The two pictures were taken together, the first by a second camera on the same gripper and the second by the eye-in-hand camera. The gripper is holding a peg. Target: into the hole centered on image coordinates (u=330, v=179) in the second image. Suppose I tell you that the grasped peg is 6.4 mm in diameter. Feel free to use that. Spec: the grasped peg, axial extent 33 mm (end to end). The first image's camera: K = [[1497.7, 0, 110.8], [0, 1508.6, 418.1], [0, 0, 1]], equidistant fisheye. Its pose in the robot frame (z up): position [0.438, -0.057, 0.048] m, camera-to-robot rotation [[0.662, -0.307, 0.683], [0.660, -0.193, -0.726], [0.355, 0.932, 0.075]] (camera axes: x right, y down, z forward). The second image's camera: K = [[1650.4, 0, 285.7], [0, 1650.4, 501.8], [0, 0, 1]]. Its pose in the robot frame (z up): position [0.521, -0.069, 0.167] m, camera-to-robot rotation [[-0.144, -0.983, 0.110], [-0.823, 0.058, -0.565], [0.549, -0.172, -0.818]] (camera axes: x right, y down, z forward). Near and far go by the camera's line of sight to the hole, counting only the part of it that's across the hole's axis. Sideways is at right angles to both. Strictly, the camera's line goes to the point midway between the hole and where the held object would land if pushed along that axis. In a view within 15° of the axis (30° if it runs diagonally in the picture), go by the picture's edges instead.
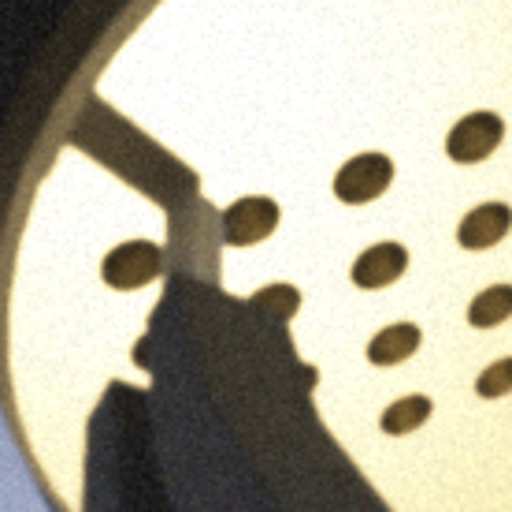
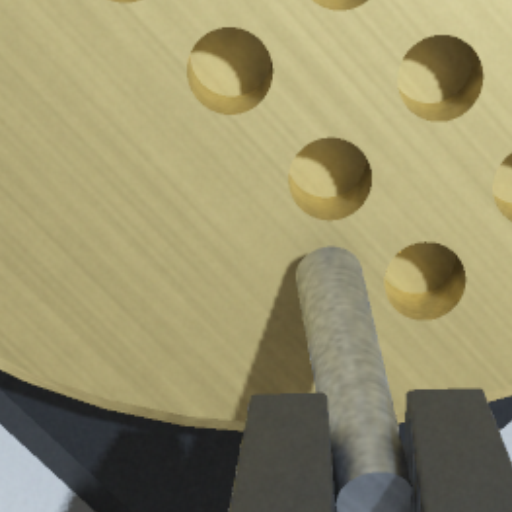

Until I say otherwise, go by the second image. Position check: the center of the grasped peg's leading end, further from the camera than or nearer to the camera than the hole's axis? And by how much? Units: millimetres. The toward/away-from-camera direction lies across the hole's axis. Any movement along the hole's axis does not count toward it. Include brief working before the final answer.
The second image: leading end at [328, 274], hole at [330, 179]
The first image: leading end at [193, 217], hole at [249, 221]
Let g be the gap along the axis, d the offset away from the second image's camera, and s the offset to the right in the second image
s ≈ -1.5 mm
In the second image it looks 8.8 mm out along the axis: 0.24 g + 0.97 d + 0.02 s = 8.8
In the first image it looks -3.1 mm out along the axis: 0.67 g - 0.51 d + 0.54 s = -3.1
Solving: g = 3.0 mm, d = 8.4 mm
Answer: 8.4 mm further

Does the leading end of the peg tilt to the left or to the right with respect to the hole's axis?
left

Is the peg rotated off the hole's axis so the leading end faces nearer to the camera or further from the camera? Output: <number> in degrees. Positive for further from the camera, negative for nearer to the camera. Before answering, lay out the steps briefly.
Leading end at [328, 274]
30 mm back along its center line: [370, 479]
If it were straight, that would be at [344, 385]
The difference has a component of 103.7 px further from the camera
At about 11.36 px/mm, that's 103.7 / 11.36 = 9.1 mm
Its back end leans asin(9.1 / 30) = 18° that way, so its leading end points nearer to the camera
Answer: -18
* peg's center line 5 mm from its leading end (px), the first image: [193, 244]
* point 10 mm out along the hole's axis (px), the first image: [278, 277]
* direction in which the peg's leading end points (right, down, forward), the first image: [0.06, -0.66, 0.75]
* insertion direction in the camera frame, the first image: [-0.25, -0.69, 0.68]
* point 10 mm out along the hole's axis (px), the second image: [334, 206]
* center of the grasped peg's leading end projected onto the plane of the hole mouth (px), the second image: [327, 265]
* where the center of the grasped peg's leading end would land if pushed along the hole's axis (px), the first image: [185, 201]
